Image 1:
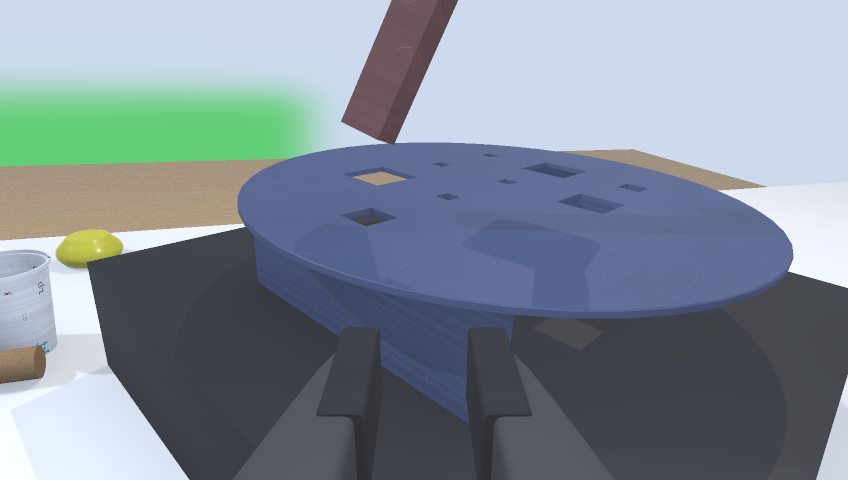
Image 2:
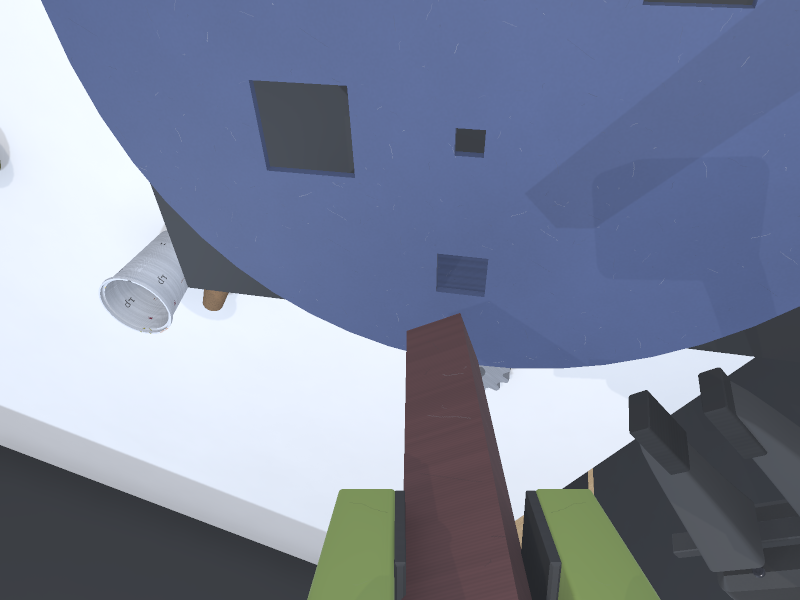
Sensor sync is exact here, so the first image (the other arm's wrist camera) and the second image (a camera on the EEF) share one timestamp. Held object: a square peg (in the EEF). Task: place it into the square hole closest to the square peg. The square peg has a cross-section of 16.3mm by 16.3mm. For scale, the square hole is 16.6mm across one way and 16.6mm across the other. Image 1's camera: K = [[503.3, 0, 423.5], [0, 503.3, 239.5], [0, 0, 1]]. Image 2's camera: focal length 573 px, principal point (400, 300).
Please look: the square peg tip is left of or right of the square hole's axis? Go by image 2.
Left
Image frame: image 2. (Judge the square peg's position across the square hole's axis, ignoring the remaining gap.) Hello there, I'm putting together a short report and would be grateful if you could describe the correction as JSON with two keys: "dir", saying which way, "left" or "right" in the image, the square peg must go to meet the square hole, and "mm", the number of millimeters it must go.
{"dir": "right", "mm": 1.6}
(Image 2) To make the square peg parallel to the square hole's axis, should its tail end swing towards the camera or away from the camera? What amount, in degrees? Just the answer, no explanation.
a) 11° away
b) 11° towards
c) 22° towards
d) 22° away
d
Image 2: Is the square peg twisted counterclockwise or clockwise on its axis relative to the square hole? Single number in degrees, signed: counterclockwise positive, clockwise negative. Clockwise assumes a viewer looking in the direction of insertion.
+22
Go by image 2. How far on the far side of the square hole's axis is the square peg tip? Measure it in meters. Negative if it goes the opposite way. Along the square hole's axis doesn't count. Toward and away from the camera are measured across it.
-0.0003
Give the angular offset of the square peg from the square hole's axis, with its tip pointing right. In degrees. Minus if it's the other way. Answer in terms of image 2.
-8
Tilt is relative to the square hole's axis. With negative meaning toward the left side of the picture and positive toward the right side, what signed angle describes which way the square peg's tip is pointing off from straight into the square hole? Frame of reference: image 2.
-8°
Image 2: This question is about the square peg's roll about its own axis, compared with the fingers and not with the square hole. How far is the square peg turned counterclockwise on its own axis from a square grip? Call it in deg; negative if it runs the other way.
+21
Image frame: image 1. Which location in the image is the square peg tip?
(368, 133)
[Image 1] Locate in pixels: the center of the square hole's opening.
(368, 216)
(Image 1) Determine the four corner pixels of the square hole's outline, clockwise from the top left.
(339, 215), (371, 207), (397, 217), (365, 226)
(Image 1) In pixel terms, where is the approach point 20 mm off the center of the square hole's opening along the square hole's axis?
(369, 167)
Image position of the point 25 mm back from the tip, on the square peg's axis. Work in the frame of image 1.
(395, 71)
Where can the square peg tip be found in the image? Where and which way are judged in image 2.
(442, 345)
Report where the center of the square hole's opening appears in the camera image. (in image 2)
(461, 275)
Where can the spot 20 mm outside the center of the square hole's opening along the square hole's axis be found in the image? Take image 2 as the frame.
(453, 317)
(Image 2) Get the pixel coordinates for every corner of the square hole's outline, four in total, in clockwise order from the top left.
(437, 253), (488, 258), (484, 297), (436, 291)
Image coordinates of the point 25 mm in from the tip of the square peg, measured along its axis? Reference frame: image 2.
(447, 390)
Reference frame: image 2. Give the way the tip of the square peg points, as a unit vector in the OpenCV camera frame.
[0.02, -0.37, 0.93]
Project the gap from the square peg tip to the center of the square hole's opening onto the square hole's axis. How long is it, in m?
0.0329 m
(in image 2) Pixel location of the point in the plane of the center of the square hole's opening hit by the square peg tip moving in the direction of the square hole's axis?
(456, 274)
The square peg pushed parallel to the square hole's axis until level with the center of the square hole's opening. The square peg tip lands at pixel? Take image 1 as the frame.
(367, 215)
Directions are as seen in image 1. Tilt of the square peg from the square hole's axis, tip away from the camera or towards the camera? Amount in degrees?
6° towards
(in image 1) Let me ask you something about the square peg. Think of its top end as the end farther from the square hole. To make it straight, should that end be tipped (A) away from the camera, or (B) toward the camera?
B
